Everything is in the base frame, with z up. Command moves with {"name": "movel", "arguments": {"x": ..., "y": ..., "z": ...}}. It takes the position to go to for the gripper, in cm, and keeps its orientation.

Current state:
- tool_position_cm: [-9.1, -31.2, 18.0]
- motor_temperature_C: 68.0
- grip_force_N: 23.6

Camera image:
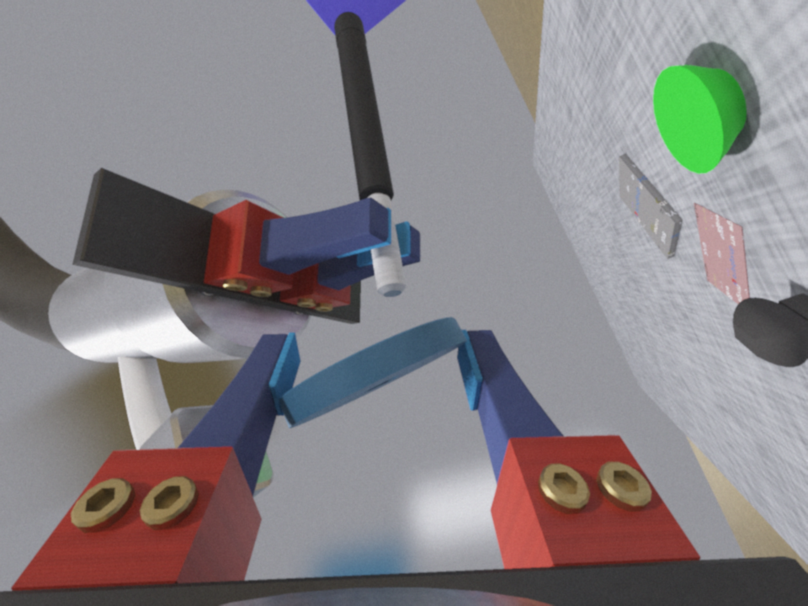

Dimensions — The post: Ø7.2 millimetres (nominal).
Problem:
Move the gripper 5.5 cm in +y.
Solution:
{"name": "movel", "arguments": {"x": -9.1, "y": -25.7, "z": 18.0}}
